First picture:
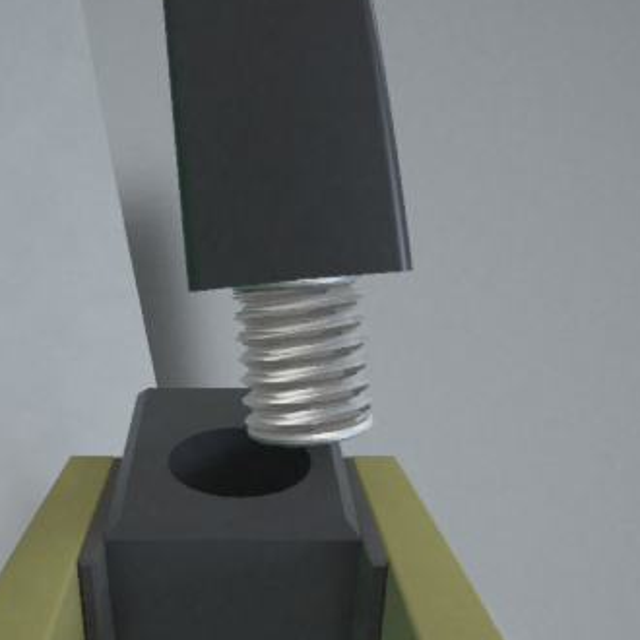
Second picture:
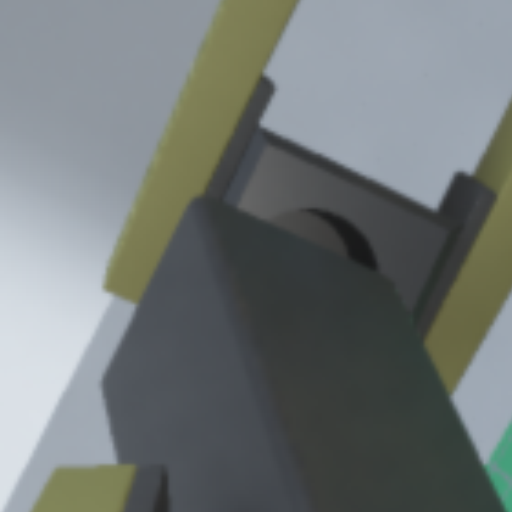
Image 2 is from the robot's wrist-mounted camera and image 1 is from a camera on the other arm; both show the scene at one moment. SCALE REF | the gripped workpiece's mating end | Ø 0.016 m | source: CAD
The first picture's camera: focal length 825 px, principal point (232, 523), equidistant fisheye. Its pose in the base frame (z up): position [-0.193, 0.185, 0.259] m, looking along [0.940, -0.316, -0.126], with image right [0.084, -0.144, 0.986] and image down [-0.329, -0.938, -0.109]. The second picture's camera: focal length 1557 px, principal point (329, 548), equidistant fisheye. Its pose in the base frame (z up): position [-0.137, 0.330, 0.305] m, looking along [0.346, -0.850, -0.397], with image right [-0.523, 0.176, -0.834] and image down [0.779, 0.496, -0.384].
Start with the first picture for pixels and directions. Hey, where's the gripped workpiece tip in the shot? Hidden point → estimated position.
(310, 430)
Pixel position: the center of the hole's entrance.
(239, 459)
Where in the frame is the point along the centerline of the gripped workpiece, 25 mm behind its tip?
(290, 224)
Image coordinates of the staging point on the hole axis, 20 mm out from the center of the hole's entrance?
(240, 299)
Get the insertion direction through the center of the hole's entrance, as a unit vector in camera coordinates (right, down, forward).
[0.00, 0.83, 0.56]
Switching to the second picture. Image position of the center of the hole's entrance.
(308, 280)
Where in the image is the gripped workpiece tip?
(228, 281)
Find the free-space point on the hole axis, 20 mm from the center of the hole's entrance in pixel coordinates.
(336, 290)
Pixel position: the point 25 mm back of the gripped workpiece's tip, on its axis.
(254, 357)
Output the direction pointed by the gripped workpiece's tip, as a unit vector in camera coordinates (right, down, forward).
[-0.16, -0.46, 0.87]
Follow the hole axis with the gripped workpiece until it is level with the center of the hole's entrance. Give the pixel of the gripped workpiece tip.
(226, 280)
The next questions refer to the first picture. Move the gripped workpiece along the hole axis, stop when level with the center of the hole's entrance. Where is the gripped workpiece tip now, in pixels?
(309, 444)
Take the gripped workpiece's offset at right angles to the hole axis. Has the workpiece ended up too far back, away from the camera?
Yes
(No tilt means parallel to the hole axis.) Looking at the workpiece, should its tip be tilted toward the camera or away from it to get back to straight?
away
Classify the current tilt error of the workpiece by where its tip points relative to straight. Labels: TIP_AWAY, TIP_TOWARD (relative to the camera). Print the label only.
TIP_TOWARD
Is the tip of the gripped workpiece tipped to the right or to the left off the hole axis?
Right
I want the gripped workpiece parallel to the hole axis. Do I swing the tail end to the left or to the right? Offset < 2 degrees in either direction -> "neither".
Right
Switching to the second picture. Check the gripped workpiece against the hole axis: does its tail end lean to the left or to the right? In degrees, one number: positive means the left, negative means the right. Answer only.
0
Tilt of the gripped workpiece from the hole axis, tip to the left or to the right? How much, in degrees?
0 degrees
